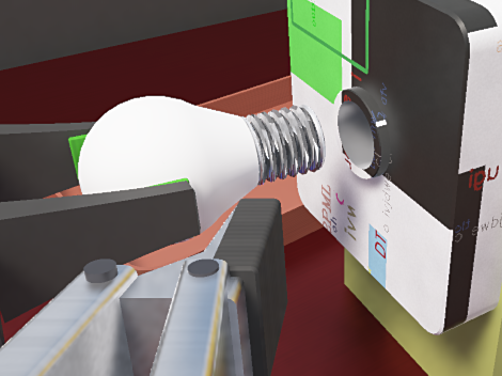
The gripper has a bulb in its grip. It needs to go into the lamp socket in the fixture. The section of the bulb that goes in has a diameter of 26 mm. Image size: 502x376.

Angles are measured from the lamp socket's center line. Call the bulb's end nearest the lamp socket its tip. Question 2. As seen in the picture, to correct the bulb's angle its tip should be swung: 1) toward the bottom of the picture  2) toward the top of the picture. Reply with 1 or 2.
2

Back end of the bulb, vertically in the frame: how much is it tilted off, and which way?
2.8°, up

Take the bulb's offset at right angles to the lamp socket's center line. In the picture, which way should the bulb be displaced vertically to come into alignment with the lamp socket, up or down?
Down

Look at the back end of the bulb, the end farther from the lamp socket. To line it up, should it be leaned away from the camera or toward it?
Toward it

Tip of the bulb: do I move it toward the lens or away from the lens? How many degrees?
Away from the lens, 2.0°

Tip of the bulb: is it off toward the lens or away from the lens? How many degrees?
Toward the lens, 2.0°

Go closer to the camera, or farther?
Closer.

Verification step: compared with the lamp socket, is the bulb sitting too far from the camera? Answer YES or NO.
YES
